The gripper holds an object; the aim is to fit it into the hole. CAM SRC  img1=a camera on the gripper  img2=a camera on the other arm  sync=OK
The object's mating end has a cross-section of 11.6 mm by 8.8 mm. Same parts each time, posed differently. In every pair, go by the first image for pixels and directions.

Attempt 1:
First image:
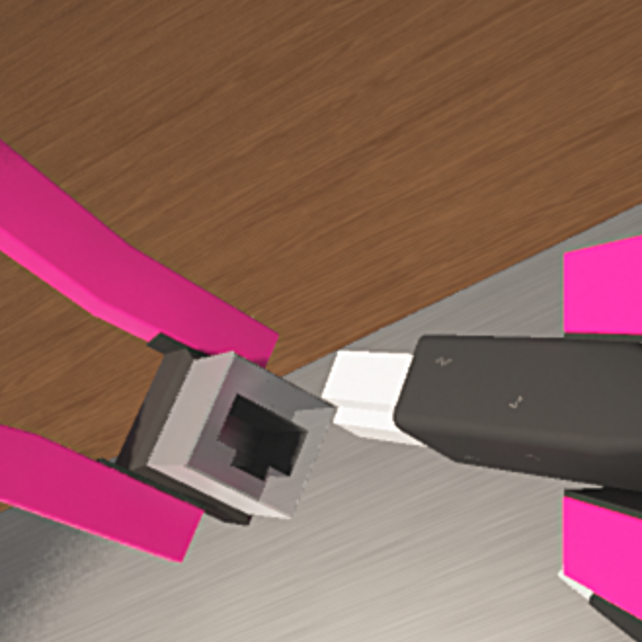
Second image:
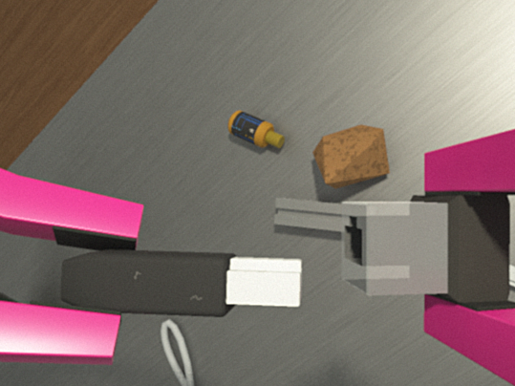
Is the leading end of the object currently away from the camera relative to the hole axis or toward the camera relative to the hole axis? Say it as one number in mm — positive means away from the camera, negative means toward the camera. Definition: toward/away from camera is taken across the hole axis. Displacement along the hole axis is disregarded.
10.4
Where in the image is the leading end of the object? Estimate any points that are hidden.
[359, 391]

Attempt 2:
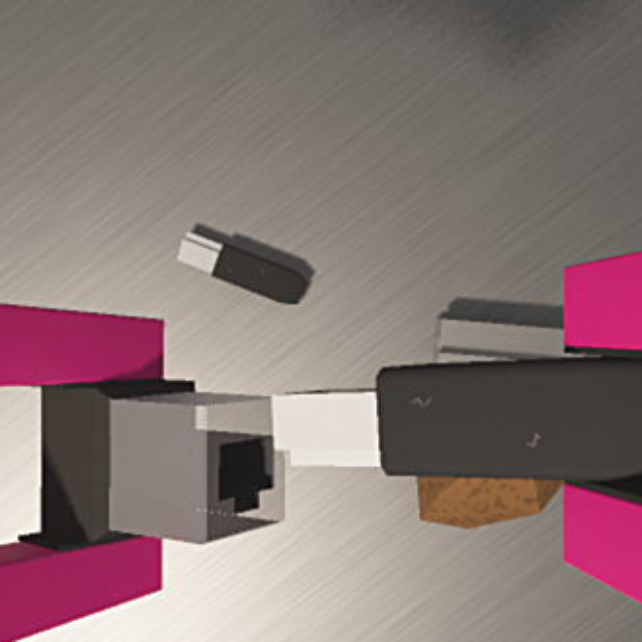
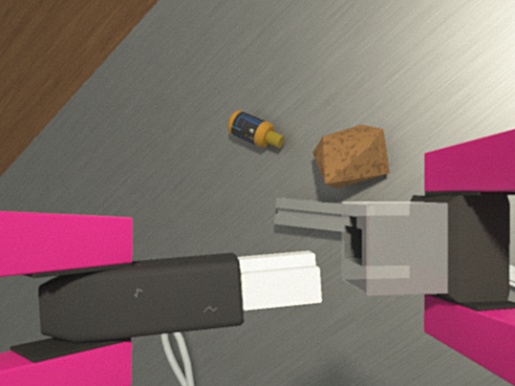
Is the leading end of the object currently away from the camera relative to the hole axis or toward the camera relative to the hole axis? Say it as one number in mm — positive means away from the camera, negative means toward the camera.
-1.3
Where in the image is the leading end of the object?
[298, 418]
